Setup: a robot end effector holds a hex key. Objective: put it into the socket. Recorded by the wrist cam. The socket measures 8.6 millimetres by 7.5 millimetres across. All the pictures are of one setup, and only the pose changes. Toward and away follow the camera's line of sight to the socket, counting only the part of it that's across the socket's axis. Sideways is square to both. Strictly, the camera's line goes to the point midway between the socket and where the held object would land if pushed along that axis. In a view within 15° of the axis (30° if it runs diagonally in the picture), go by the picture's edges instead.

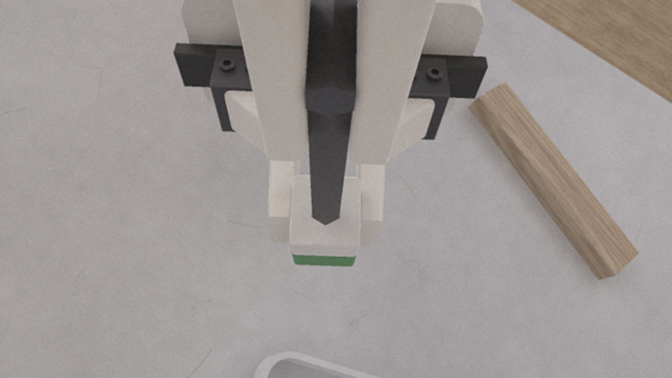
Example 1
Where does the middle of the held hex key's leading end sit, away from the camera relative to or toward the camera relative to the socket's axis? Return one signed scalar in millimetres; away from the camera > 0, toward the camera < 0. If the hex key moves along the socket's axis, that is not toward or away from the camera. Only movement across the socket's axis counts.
0
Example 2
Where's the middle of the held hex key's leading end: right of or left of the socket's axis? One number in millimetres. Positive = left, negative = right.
0
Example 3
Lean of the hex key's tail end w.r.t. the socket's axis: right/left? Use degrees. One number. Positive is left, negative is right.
0
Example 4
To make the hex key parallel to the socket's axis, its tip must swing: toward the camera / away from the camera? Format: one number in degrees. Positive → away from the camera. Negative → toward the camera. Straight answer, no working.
0
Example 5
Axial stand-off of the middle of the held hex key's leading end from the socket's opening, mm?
4 mm

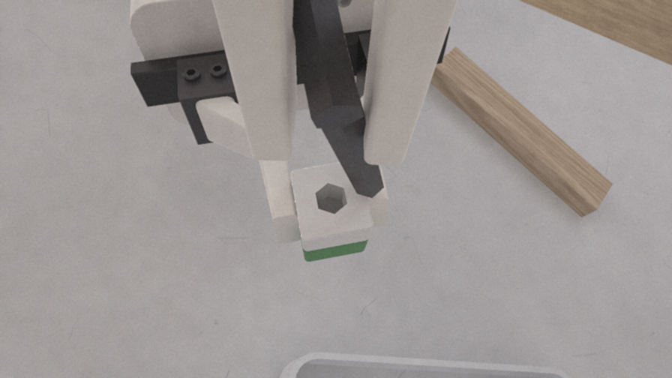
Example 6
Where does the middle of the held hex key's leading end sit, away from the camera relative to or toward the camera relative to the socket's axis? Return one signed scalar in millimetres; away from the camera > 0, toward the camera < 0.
5
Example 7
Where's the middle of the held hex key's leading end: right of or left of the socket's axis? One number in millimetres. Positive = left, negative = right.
-9
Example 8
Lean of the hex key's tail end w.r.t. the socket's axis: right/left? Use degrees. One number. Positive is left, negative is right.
10
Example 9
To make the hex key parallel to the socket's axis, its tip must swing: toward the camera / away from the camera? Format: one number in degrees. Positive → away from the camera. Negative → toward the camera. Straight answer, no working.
-10
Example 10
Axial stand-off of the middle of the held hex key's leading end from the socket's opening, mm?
1 mm

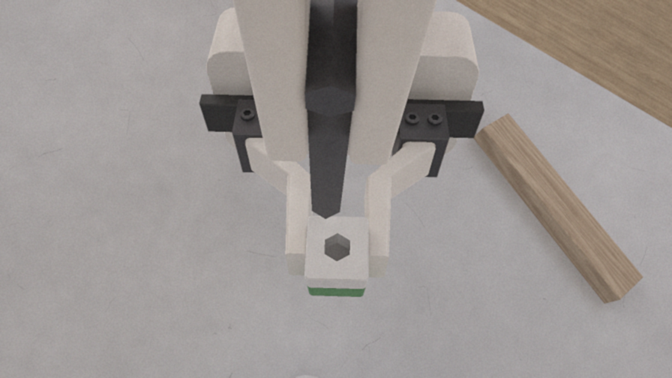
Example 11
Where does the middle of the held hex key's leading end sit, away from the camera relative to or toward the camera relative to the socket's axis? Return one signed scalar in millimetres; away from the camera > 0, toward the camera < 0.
5
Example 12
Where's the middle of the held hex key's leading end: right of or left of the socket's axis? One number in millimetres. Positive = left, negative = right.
3
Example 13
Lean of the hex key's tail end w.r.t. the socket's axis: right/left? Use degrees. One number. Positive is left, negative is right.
-2
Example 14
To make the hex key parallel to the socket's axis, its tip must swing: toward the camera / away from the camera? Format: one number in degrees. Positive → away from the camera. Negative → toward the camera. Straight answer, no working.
-2
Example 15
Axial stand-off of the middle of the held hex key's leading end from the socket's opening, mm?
22 mm

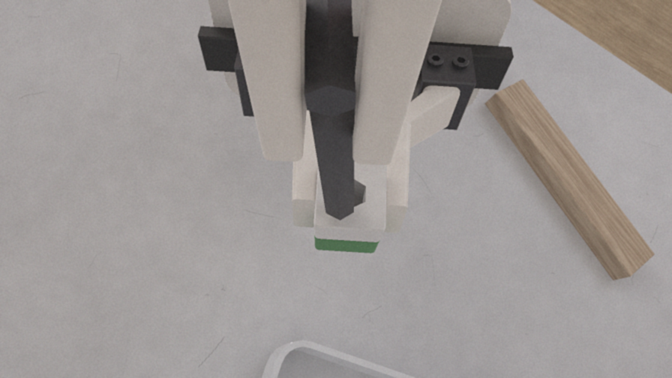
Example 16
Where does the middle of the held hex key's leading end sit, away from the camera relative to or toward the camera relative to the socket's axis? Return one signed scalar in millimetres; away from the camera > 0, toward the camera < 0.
-4
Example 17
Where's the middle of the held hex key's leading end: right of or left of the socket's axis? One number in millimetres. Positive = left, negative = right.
2
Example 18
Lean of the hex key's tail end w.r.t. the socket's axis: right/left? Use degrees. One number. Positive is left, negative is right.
4
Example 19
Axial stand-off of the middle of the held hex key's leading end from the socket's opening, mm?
1 mm

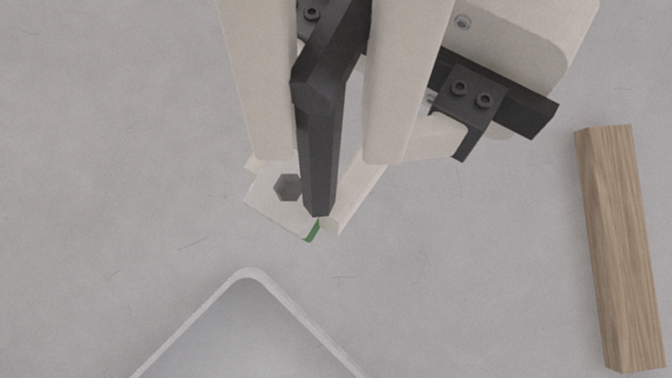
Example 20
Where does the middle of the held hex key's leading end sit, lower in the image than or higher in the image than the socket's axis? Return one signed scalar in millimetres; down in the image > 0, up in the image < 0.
5
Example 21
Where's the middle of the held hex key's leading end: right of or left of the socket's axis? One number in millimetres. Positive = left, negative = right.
-8
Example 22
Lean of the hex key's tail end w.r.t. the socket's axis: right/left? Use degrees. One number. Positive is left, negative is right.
-6
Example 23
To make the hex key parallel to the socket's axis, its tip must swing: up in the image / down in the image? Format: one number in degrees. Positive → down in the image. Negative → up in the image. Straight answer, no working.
-10
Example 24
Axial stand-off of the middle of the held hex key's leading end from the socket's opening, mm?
4 mm

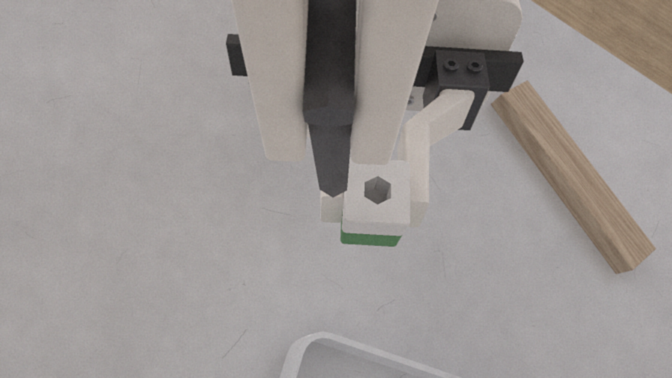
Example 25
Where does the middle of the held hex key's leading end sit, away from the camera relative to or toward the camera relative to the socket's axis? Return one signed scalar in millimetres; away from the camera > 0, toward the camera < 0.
-4
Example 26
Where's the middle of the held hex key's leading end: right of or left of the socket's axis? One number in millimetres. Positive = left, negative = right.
12
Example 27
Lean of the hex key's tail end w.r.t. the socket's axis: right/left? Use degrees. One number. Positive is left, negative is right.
1
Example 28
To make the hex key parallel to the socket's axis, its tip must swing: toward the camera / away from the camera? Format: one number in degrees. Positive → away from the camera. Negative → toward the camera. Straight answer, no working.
-9
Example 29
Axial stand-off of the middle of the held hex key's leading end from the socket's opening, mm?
10 mm

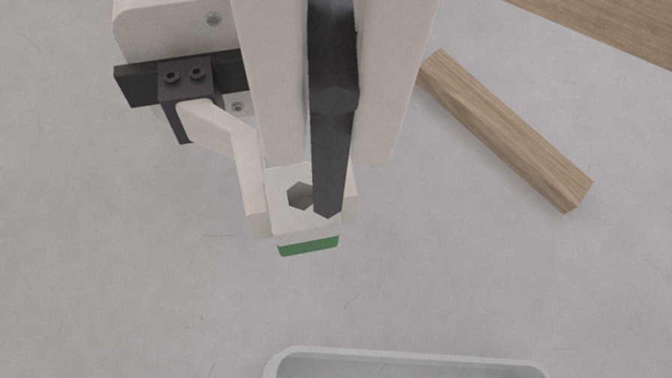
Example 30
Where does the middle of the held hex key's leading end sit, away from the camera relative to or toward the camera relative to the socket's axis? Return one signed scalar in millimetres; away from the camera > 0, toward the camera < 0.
-5
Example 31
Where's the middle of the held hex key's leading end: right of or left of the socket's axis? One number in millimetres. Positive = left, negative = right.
-7
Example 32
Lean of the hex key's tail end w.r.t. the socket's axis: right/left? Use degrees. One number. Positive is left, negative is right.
0
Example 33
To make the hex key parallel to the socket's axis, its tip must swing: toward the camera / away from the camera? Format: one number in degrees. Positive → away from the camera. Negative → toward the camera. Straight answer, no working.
0
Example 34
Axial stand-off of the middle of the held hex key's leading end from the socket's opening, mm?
5 mm

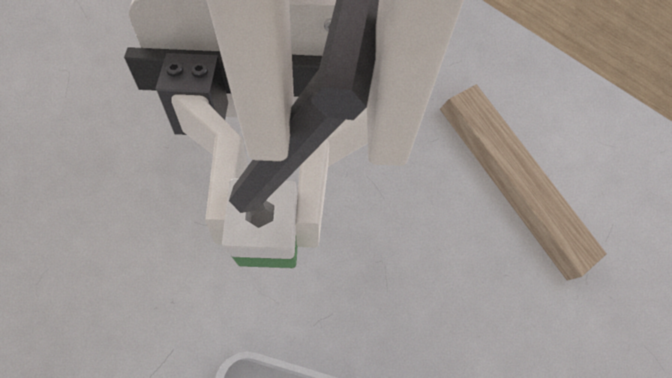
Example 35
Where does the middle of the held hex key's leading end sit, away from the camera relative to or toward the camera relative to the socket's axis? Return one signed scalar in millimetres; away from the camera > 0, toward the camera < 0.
1
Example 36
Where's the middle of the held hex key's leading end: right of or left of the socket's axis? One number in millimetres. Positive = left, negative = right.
2
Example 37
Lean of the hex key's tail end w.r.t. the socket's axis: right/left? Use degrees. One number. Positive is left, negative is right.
-22
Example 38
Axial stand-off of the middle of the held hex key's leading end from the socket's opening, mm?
10 mm
